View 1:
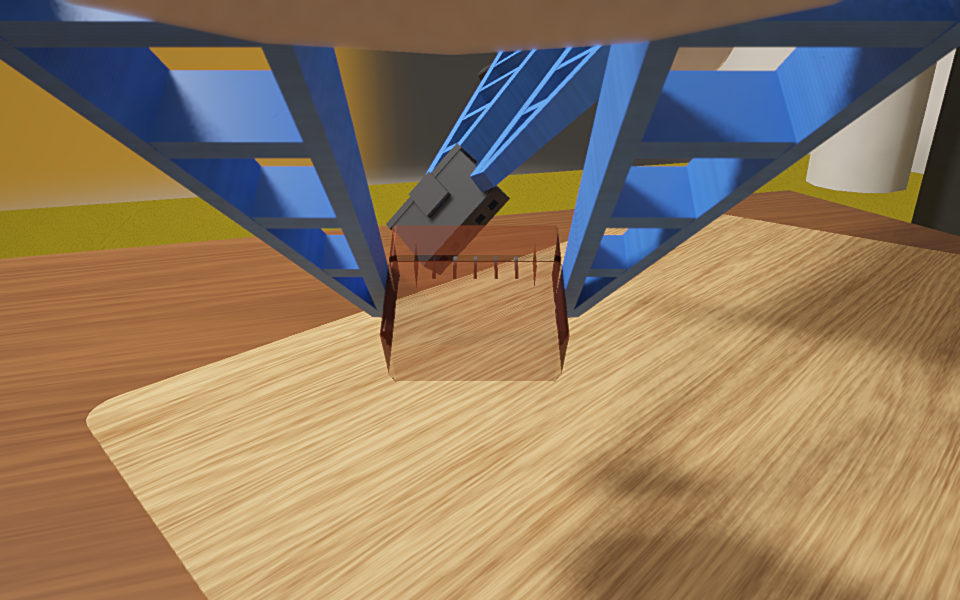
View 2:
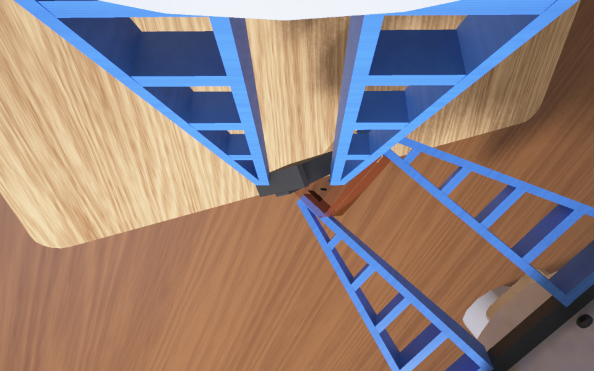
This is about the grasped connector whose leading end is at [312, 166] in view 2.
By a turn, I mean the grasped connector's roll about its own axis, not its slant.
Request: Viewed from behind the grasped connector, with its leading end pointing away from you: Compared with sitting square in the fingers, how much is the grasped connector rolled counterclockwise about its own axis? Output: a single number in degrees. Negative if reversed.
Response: 29
